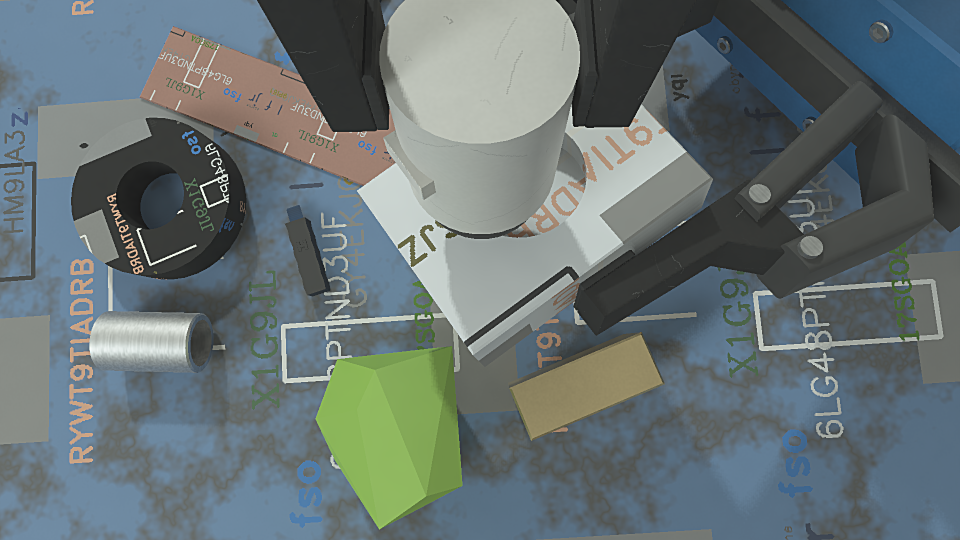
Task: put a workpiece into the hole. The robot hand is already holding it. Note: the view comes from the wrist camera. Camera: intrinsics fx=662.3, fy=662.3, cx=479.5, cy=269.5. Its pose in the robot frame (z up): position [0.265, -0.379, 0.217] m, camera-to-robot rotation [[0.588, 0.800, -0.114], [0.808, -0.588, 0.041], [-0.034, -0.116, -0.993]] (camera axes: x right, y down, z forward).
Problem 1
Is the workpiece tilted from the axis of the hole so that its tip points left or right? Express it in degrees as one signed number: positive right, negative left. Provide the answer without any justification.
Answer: -8.5
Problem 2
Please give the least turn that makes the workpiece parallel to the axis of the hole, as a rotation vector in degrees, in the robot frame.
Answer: [7, -5, 2]
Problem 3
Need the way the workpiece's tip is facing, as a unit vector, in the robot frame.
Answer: [0.13, -0.13, -0.98]
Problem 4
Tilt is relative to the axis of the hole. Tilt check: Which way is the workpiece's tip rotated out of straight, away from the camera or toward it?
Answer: The tip is rotated 2.4° away from the camera.
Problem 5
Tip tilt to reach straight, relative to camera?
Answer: 2.4° toward the camera.
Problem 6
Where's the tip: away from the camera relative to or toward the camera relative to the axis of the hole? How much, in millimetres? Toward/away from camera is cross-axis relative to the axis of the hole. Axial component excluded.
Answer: toward, 3.0 mm
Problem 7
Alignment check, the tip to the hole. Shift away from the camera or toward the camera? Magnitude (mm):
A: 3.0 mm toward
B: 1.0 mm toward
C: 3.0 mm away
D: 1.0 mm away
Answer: C
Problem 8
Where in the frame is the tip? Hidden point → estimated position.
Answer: (481, 184)
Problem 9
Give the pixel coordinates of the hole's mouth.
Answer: (521, 177)
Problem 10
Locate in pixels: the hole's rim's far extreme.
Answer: (503, 123)
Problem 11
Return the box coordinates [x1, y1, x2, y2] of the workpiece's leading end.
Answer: [424, 133, 538, 238]
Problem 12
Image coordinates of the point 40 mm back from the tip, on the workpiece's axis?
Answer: (479, 69)
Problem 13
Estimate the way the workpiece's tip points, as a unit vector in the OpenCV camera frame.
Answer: [0.01, 0.29, 0.96]
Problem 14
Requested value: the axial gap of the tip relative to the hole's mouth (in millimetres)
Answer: 8.5 mm
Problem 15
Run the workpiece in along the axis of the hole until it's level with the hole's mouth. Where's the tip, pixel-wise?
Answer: (488, 201)
